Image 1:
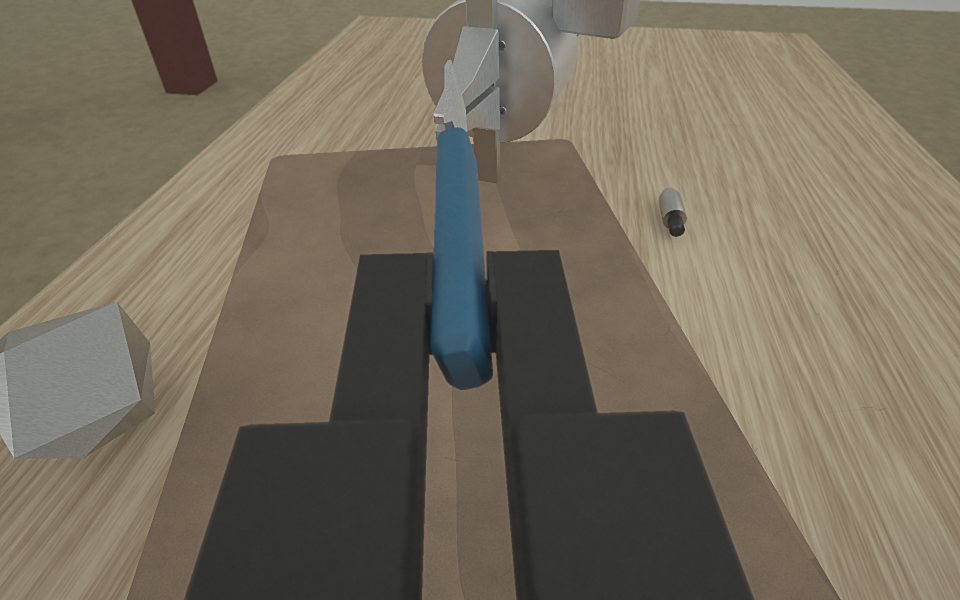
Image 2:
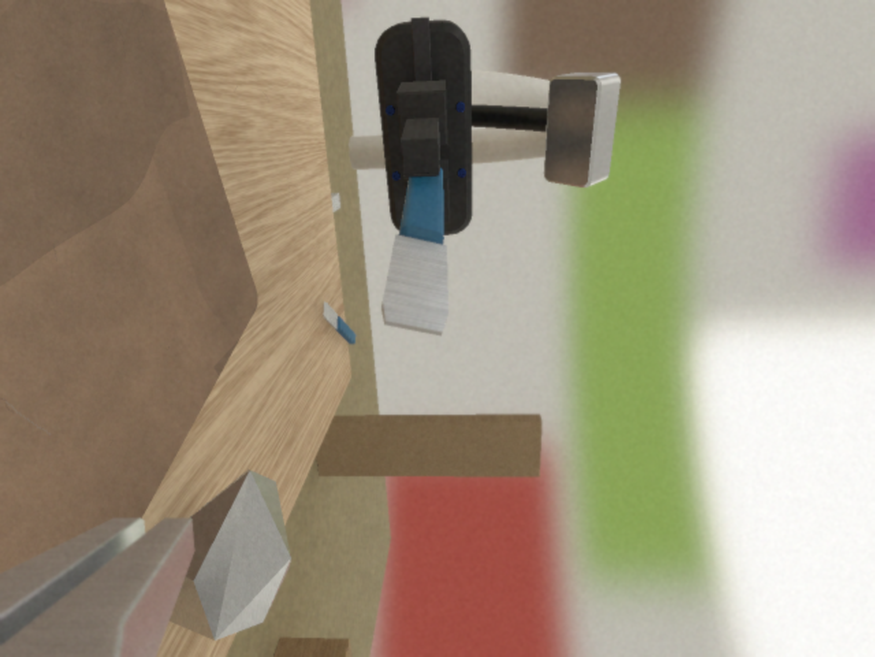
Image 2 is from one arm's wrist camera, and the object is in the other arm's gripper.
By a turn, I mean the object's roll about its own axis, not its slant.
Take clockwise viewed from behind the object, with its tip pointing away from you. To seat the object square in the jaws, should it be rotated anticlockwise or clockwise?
Clockwise

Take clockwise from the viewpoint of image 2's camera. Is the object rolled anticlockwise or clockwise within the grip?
Clockwise

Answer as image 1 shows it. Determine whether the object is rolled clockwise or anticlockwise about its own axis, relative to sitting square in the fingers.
Anticlockwise

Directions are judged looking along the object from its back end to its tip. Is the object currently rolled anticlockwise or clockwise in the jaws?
Anticlockwise
